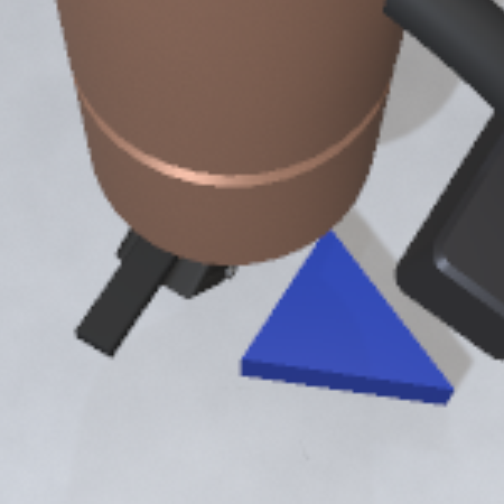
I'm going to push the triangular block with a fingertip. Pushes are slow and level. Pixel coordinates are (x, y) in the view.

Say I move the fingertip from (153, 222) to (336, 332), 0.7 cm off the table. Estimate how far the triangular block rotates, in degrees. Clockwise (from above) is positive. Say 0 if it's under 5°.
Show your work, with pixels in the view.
In the view, it goes mostly right.
The center of mass is at (338, 332).
The push's line passes through the center of mass.
Pushing right, through the center of mass, slides it with almost no turn.
Answer: 0
